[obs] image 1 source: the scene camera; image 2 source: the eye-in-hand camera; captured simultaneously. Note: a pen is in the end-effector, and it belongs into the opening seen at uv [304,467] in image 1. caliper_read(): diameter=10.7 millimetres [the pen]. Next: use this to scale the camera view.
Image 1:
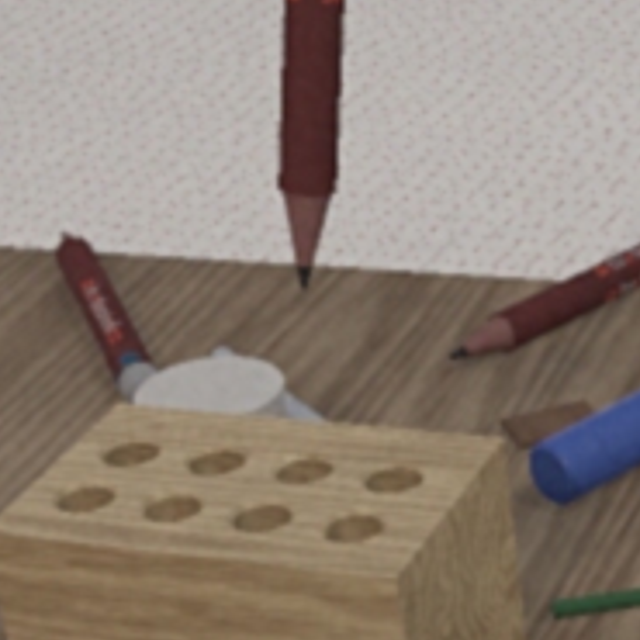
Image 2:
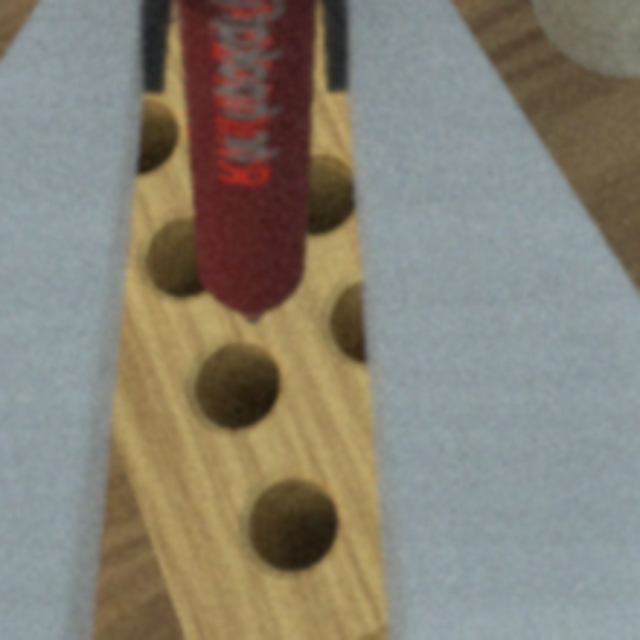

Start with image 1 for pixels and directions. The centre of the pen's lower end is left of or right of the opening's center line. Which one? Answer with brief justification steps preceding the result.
Lower end at [303, 288], opening at [304, 467]
Gap along the axis ≈ 42.8 mm
Pushed straight in, it lands at [335, 496]
Its miss has a component of 26.2 px right
Scale that way ≈ 5.24 px/mm
Offset = 26.2 / 5.24 = 5.0 mm
So: right

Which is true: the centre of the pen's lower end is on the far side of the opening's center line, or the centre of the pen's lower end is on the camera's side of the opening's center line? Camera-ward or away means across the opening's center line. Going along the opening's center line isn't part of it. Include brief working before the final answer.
Image 1: lower end at [303, 288], opening at [304, 467]
Image 2: lower end at [252, 319], opening at [371, 318]
Let g be the gap along the axis, d the offset away from image 1's camera, and s the offset to the right in image 1
s ≈ 5.0 mm
In image 1 it looks 31.9 mm out along the axis: 0.89 g + 0.46 d = 31.9
In image 2 it looks -10.8 mm across the axis (right is positive): 0.93 d + 0.36 s = -10.8
Solving: g = 42.8 mm, d = -13.5 mm
So: camera's side

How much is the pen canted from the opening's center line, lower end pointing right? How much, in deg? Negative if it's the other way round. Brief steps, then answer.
Lower end at [303, 288]
50 mm back along its center line: [314, 6]
If it were straight, that would be at [263, 18]
The difference has a component of 53.0 px right
At about 5.84 px/mm, that's 53.0 / 5.84 = 9.1 mm
Its back end leans asin(9.1 / 50) = 10° that way, so its lower end points left
So: -10

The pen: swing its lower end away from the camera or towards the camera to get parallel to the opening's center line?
away
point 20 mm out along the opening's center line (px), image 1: [289, 374]
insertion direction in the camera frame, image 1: [0.07, 0.85, 0.53]
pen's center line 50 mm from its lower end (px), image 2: [249, 132]
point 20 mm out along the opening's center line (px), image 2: [338, 265]
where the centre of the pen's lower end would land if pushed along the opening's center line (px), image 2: [336, 428]

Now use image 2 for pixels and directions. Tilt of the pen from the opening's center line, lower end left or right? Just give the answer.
left

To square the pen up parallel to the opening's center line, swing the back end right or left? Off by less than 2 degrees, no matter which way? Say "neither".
left
